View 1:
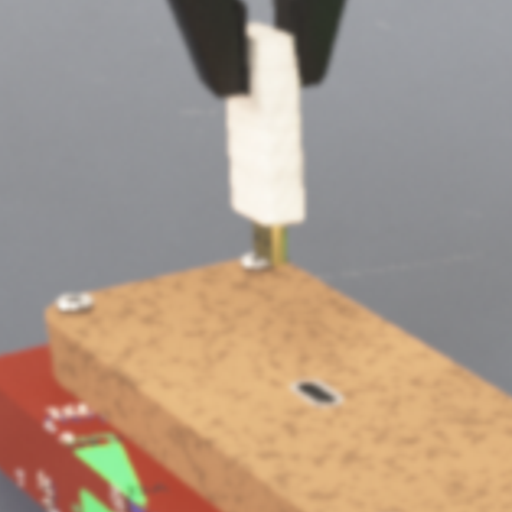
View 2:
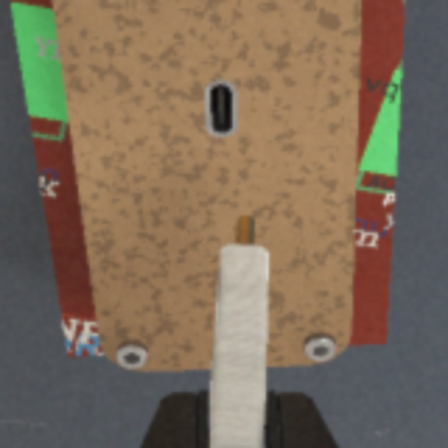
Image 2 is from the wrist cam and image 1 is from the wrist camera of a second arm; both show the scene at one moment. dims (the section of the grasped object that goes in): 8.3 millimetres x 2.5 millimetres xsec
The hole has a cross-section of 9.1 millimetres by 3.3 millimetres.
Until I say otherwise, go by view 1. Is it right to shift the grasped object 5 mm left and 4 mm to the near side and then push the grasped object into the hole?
No. That move goes the wrong way. Tilt the grasped object's rear end 3° left and 6° to the near side, pivoting on its tip. Turn it 3° counterclockwise, as seen from its rear end. Move the grasped object 5 mm right and 4 mm to the near side. Then guide it straight in.
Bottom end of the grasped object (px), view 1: (270, 260)
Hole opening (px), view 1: (316, 393)
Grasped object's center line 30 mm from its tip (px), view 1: (260, 61)
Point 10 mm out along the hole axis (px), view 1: (311, 334)
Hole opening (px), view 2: (221, 108)
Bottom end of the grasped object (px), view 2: (245, 235)
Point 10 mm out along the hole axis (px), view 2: (223, 151)
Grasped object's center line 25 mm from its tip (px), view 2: (237, 399)
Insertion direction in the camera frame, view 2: [-0.01, -0.49, 0.87]
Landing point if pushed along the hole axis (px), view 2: (239, 138)
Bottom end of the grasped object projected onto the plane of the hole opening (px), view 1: (283, 384)

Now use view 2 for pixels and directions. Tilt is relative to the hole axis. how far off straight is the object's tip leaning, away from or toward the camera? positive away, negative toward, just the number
-4°

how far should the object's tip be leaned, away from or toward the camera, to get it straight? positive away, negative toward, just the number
+4°
